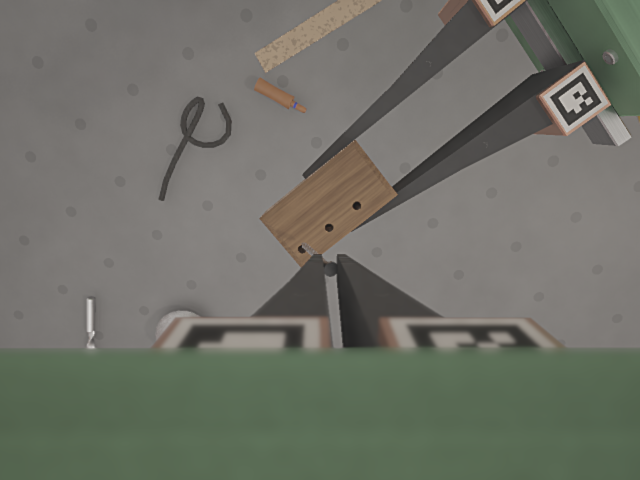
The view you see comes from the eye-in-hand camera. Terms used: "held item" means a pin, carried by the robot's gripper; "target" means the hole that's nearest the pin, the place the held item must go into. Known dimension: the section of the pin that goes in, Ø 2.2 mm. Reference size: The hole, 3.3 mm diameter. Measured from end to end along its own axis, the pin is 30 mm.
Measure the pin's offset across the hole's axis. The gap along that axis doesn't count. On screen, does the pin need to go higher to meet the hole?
No

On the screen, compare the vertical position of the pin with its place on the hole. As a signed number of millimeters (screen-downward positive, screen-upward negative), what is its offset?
-3.0 mm

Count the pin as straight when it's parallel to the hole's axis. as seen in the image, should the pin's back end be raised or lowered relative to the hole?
it should be raised.

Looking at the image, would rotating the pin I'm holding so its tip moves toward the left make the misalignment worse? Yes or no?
Yes

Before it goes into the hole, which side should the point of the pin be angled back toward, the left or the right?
It should be angled back toward the right.

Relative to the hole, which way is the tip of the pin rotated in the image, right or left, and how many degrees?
Left, 19 degrees
